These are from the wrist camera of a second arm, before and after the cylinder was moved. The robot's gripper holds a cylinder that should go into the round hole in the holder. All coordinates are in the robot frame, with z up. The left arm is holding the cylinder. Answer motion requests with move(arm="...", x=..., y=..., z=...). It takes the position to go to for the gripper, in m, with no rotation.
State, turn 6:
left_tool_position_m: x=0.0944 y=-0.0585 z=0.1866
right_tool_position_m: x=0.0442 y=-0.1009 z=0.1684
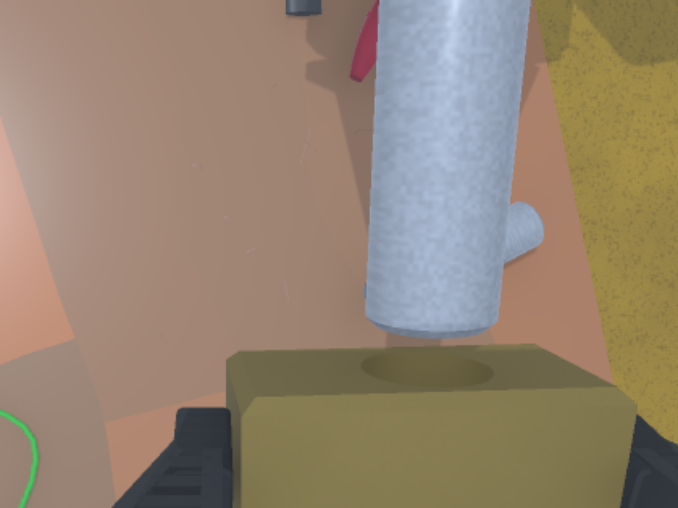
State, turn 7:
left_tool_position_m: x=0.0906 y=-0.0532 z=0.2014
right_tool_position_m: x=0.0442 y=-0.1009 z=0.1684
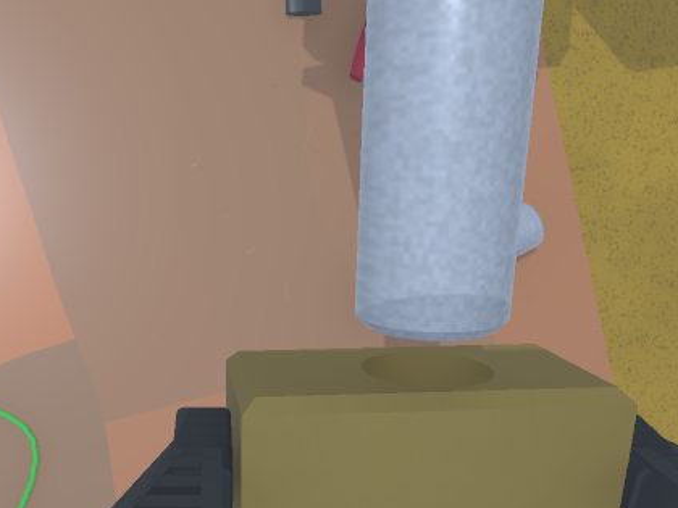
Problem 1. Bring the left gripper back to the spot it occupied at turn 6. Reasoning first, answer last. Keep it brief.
Now at x=0.0906 y=-0.0532 z=0.2014
Move by x=0.0038 y=-0.0053 z=-0.0148
x: 0.0906 + 0.0038 = 0.0944
y: -0.0532 - 0.0053 = -0.0585
z: 0.2014 - 0.0148 = 0.1866
So: move(arm="left", x=0.0944, y=-0.0585, z=0.1866)
